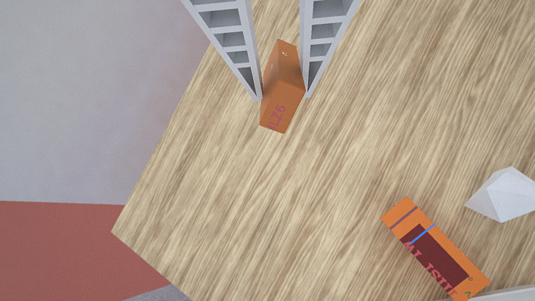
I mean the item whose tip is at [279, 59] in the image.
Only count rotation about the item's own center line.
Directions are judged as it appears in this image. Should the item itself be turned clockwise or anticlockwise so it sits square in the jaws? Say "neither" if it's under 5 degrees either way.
anticlockwise
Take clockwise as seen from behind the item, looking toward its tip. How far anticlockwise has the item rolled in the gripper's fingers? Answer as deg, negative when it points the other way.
-27
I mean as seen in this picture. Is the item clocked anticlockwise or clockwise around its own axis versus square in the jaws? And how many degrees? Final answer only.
27 degrees clockwise
